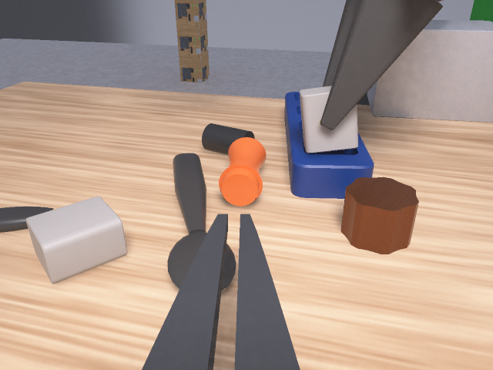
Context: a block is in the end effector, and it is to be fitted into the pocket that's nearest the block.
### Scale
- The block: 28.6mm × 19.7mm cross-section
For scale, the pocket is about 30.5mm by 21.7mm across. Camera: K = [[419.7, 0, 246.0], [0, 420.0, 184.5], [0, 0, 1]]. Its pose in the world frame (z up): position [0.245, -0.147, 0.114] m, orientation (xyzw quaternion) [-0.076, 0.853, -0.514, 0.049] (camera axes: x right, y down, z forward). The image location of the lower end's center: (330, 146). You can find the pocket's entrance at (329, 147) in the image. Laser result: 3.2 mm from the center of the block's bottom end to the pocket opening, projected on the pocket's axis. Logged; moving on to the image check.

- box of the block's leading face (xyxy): [304, 138, 358, 153]
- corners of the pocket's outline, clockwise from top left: (302, 139), (352, 140), (359, 154), (304, 154)
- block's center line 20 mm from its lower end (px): (328, 111)
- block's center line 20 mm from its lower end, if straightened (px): (333, 111)
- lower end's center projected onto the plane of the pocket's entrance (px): (329, 151)
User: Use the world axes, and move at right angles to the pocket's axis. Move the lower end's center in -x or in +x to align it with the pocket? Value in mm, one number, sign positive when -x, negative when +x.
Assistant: -0.1
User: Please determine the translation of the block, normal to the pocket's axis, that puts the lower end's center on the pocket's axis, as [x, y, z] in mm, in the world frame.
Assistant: [0.1, -6.5, 0.0]
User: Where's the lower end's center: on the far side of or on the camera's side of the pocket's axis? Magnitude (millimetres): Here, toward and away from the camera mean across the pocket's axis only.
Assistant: 6.5 mm to the camera's side
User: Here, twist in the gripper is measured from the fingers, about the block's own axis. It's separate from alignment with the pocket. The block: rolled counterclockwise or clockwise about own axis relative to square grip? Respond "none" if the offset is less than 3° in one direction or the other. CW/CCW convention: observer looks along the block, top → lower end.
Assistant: none
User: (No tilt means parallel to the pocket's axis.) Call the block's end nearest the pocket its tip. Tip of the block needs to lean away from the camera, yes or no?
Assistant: Yes
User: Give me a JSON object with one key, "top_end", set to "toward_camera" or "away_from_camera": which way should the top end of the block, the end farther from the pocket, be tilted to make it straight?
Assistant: {"top_end": "toward_camera"}
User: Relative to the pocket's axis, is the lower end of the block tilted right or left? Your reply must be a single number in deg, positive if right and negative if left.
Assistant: 8
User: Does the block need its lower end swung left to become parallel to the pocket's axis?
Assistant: yes
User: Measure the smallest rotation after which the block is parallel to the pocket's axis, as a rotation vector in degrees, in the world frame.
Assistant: [-5, -8, 0]
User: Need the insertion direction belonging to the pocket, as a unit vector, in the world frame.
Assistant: [0.00, 0.00, -1.00]
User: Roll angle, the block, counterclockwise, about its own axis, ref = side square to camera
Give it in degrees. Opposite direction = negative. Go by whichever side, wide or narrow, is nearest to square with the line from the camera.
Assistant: 7
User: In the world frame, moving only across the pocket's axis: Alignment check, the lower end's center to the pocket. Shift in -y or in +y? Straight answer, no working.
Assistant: -y
